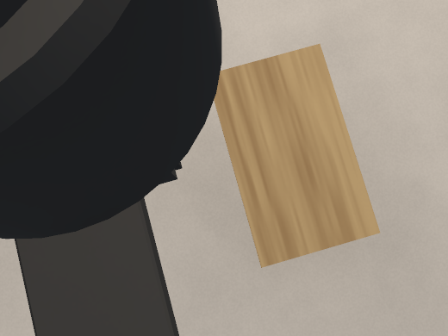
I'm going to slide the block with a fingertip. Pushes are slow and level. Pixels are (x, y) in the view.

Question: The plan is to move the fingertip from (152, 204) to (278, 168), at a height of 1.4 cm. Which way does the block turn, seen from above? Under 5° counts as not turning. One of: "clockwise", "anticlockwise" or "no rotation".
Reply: no rotation

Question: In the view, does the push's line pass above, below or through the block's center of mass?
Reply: Through it

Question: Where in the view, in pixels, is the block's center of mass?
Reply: (288, 162)

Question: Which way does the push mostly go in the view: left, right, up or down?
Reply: right
